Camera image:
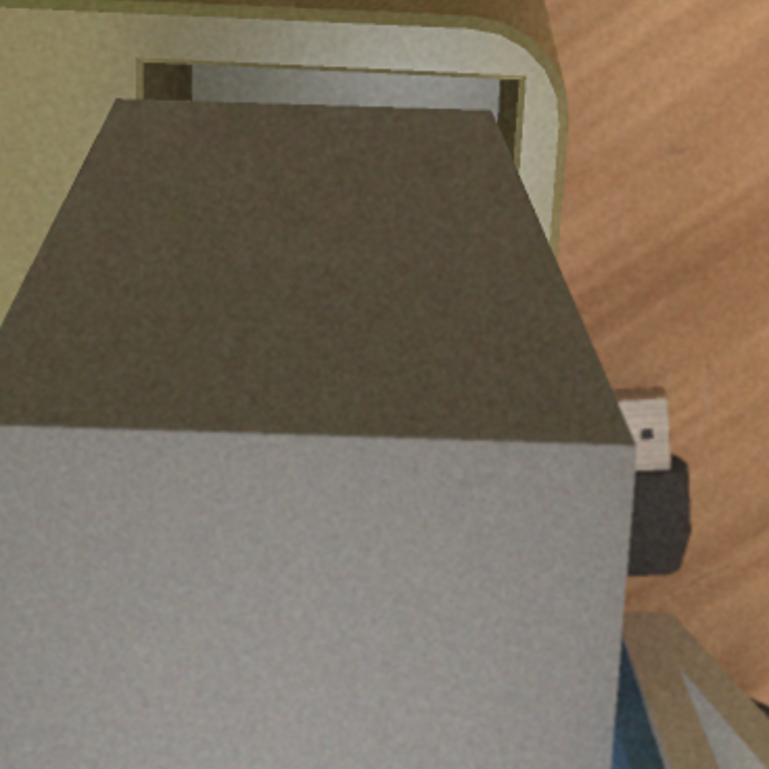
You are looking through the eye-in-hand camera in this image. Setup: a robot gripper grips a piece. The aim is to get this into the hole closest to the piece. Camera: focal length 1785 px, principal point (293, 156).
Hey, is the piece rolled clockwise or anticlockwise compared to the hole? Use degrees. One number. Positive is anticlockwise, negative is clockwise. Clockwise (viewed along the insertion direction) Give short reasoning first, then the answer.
Across its tip, its midline runs from (115, 277) to (481, 288)
Matched to the hole, that would run from (115, 277) to (481, 289)
So it's rolled about 0°
Final answer: 0

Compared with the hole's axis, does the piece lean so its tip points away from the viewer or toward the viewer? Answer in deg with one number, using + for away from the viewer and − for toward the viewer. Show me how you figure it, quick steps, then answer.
If it were straight, the piece would be seen about 23° from end-on
It's seen about 18° from end-on
Its back end leans 23 - 18 = 5° toward the viewer, so its tip points away from the viewer
Final answer: 5

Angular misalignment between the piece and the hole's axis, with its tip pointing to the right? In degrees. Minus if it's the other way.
-3

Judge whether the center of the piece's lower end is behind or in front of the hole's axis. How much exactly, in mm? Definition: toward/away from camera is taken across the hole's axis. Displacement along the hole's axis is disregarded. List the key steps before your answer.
Tip at (298, 283), hole at (323, 248)
Gap along the axis ≈ 10.6 mm
Pushed straight in, it lands at (304, 248)
Its miss has a component of 3.0 px away from the viewer
Scale that way ≈ 7.99 px/mm
Offset = 3.0 / 7.99 = 0.4 mm
Final answer: behind, 0.4 mm

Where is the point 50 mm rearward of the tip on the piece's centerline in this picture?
(292, 470)

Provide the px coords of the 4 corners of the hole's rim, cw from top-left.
(142, 63), (519, 81), (495, 424), (142, 403)

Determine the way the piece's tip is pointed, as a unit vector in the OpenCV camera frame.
[0.01, -0.25, 0.97]

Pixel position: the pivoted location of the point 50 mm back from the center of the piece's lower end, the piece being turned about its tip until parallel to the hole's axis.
(253, 507)

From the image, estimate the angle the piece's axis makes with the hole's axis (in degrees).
6°
